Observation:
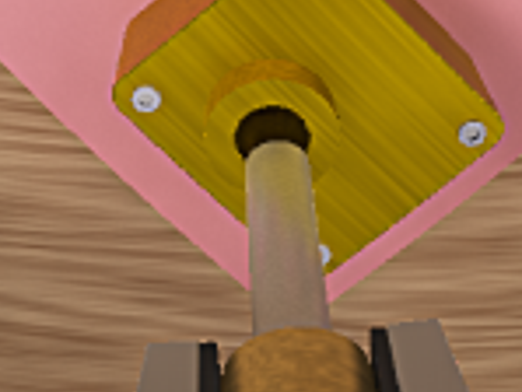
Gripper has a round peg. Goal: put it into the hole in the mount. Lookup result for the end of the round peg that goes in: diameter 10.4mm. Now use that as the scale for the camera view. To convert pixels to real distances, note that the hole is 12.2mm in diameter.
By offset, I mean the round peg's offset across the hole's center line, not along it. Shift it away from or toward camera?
Toward
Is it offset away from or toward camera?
Away
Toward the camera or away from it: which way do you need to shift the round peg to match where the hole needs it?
Toward
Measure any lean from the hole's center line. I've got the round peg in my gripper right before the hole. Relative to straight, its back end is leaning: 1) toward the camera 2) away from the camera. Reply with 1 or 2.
2
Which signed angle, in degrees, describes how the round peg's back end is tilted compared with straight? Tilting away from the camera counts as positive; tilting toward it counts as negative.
+3.6°
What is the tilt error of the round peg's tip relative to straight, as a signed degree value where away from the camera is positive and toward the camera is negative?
-3.6°
